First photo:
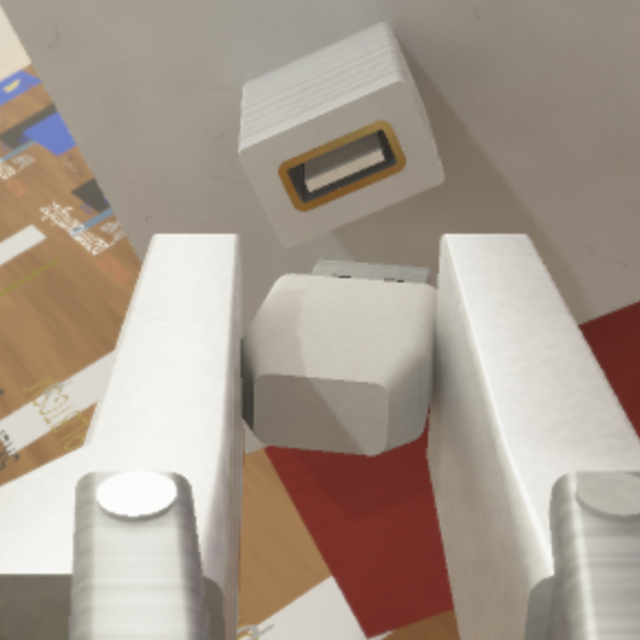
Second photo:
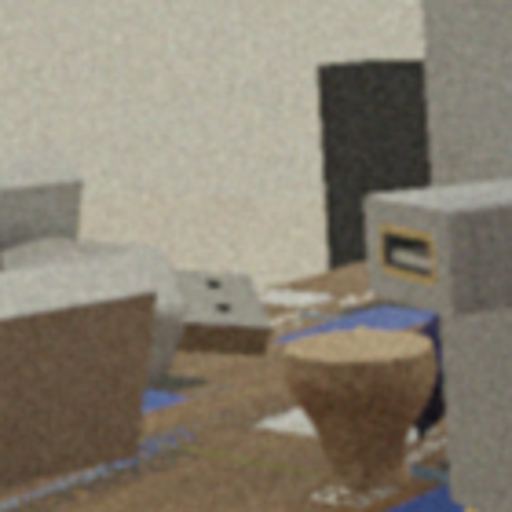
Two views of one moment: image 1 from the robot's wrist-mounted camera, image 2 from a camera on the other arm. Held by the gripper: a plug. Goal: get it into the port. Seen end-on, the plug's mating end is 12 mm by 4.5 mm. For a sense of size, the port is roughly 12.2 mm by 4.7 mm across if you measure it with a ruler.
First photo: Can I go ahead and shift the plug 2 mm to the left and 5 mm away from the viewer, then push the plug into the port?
Not yet. That move goes the wrong way. Swing the plug's tail end 10° to the right and 7° away from the viewer, pivoting on its leading end. Roll it 25° anticlockwise, as seen from its tail end. Shift the plug 2 mm to the left and 5 mm toward the viewer. Then slide it straight in.
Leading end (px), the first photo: [373, 283]
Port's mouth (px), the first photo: [342, 166]
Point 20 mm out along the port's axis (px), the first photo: [349, 234]
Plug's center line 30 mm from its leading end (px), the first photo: [326, 399]
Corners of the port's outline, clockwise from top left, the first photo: [285, 169], [382, 128], [398, 163], [302, 204]
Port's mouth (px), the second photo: [406, 253]
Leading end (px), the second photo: [257, 314]
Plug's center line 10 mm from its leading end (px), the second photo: [182, 309]
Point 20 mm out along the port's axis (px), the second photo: [271, 271]
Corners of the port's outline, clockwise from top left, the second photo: [381, 230], [430, 241], [432, 277], [383, 265]
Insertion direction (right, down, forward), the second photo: [0.92, -0.03, 0.40]
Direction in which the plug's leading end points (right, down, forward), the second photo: [0.96, 0.13, 0.25]
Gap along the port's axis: 22 mm
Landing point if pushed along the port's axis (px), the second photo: [410, 293]
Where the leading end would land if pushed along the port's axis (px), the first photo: [362, 203]
